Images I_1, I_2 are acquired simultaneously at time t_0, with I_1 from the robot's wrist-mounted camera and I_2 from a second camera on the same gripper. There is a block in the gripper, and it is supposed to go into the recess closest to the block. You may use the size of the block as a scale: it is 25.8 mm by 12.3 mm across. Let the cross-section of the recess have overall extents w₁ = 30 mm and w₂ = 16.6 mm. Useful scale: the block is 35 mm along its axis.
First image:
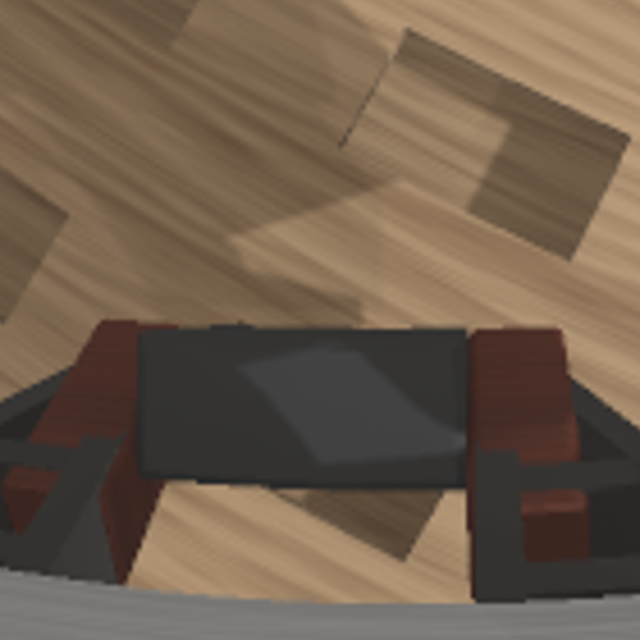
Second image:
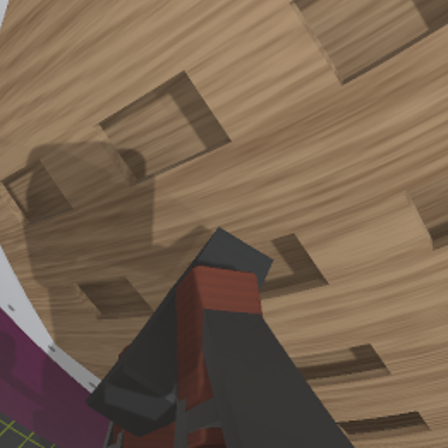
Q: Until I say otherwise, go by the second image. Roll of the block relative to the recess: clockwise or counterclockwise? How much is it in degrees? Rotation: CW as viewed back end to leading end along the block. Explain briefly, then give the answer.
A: Across its leading end, its midline runs from [197, 260] to [240, 287]
Matched to the recess, that would run from [205, 256] to [232, 291]
So it's rolled about 29° counterclockwise
So: counterclockwise, 29°

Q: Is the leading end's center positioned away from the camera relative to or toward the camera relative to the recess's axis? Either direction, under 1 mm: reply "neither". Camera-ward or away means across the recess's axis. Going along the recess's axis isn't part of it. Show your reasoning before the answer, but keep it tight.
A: Leading end at [219, 274], recess at [254, 275]
Gap along the axis ≈ 8.9 mm
Pushed straight in, it lands at [234, 247]
Its miss has a component of 16.6 px toward the camera
Scale that way ≈ 2.93 px/mm
Offset = 16.6 / 2.93 = 5.7 mm
So: toward

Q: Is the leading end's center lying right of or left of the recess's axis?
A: left

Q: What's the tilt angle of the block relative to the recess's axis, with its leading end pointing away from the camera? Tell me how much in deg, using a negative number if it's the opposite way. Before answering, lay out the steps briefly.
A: If it were straight, the block would be seen about 50° from end-on
It's seen about 50° from end-on
Its back end leans 50 - 50 = 0°
So: 0
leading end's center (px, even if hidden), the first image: [347, 383]
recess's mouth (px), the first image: [319, 443]
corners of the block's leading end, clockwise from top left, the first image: [235, 332], [460, 334], [463, 430], [235, 426]
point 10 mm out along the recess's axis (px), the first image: [306, 454]
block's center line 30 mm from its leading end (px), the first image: [306, 409]
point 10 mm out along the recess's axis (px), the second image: [240, 305]
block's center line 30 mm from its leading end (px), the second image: [148, 385]
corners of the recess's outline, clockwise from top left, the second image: [187, 262], [293, 232], [329, 284], [223, 307]
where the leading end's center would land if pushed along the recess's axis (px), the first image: [356, 377]

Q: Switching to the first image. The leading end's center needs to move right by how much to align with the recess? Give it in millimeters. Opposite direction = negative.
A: -4.1

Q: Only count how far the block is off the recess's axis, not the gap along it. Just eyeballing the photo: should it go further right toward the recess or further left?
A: It should go further left.

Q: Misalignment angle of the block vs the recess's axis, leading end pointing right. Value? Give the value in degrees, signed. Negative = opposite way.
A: 0
